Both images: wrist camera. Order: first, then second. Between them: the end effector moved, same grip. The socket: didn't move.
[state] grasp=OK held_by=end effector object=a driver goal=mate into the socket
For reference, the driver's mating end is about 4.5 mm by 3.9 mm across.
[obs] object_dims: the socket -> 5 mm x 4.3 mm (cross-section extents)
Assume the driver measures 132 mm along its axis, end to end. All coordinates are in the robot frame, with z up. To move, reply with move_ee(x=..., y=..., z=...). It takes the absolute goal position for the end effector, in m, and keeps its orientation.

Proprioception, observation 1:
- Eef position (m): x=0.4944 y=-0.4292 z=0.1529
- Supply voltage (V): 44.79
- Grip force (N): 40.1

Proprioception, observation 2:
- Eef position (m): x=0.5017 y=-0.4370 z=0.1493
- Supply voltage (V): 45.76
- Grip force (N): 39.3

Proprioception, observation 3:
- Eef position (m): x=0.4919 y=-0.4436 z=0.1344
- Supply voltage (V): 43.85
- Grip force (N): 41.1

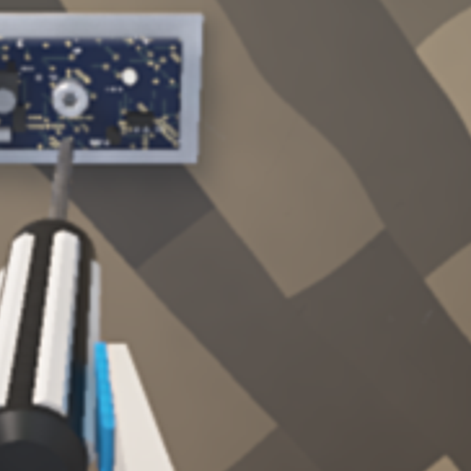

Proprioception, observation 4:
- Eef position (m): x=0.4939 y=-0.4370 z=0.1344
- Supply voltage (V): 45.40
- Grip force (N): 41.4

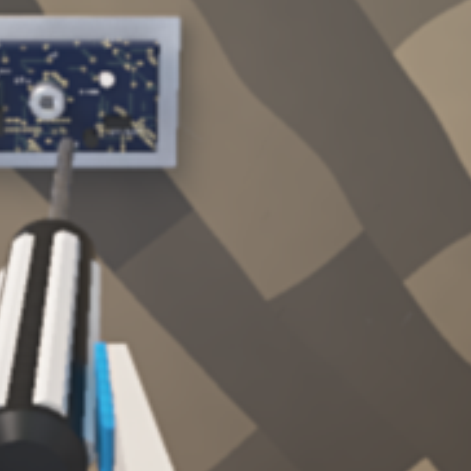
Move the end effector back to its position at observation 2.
move_ee(x=0.5017, y=-0.4370, z=0.1493)
